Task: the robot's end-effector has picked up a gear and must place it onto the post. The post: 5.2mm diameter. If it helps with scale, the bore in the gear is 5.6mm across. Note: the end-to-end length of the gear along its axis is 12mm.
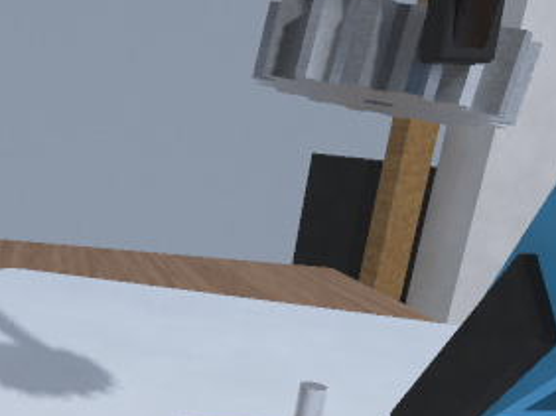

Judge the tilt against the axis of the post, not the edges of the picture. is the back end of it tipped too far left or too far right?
right
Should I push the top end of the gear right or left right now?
Left
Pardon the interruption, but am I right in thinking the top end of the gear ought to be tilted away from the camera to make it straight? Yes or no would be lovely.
No
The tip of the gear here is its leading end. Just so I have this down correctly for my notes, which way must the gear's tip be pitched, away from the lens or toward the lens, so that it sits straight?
Away
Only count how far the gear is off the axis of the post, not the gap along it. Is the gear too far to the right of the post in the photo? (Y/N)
Y
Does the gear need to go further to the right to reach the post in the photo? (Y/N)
N
